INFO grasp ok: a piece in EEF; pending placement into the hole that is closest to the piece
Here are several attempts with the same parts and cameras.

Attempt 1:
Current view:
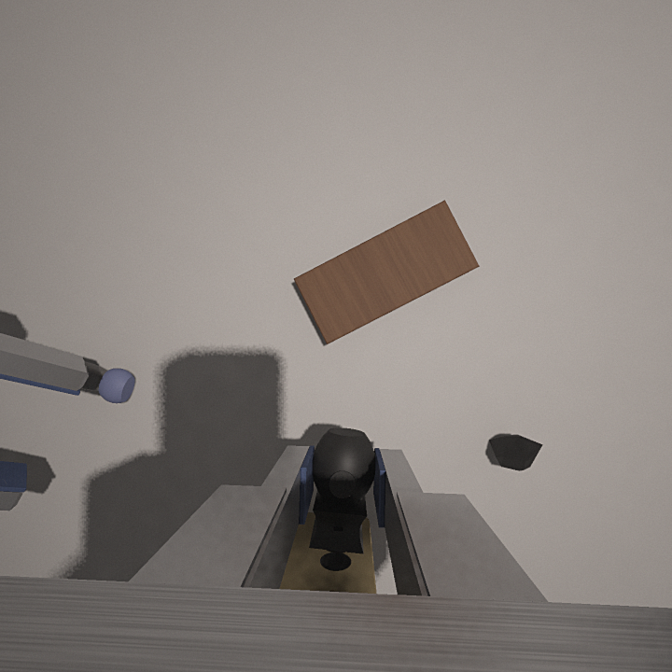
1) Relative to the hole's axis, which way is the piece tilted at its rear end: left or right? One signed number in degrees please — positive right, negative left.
4
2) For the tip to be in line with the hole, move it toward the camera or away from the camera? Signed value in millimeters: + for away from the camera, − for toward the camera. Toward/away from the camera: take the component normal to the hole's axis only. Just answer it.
7
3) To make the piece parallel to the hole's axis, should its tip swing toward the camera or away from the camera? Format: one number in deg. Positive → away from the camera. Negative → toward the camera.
3
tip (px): [336, 545]
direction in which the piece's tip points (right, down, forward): [-0.09, 0.99, -0.04]

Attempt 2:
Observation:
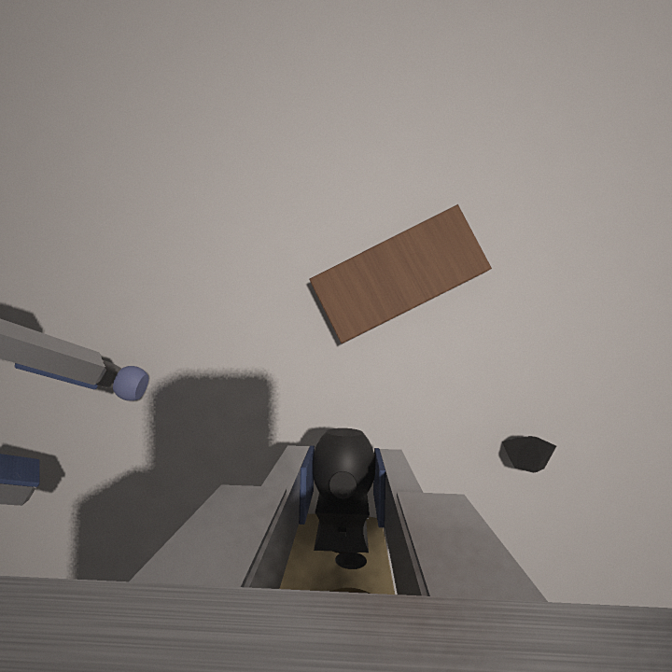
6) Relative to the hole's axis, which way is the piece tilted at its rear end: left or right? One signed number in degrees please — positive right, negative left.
-1
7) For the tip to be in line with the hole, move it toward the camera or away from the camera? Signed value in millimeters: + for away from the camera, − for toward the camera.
5
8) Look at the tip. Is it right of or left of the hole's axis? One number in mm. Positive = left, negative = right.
4
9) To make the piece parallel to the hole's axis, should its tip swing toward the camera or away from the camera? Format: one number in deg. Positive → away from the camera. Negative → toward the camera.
0
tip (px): [341, 545]
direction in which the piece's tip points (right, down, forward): [-0.03, 1.00, -0.04]

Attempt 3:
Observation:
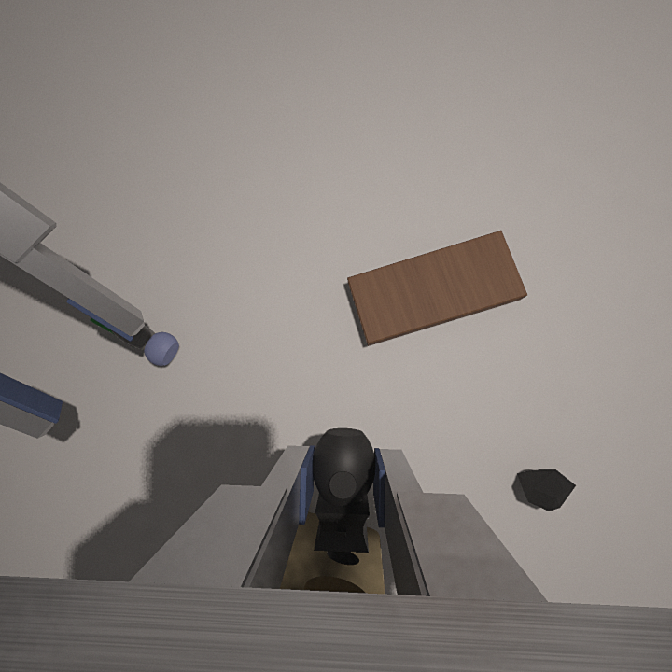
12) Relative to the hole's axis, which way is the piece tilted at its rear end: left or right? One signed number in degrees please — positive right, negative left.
-10
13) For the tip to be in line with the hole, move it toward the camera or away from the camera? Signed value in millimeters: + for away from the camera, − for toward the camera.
-1
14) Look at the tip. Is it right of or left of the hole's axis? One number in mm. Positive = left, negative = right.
1
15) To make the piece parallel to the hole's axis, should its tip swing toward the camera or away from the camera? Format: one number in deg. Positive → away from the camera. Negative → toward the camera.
-7
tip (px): [341, 545]
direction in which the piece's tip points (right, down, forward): [-0.03, 1.00, -0.04]

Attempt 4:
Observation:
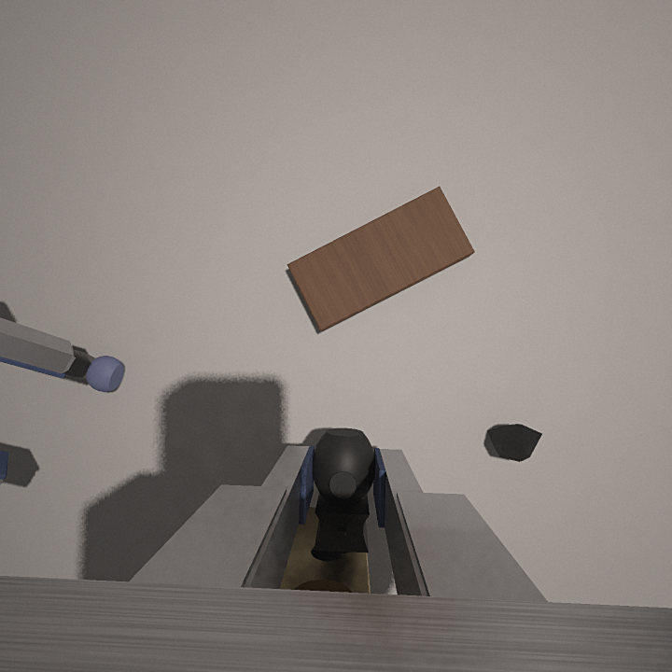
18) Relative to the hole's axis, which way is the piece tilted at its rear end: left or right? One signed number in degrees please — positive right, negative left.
0
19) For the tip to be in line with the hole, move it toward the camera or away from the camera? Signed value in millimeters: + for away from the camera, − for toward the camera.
0
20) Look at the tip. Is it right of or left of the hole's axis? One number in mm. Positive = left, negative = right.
-6
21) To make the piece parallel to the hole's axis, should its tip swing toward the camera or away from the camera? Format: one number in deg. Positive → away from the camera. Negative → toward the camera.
0
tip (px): [341, 545]
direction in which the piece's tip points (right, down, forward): [-0.03, 1.00, -0.04]
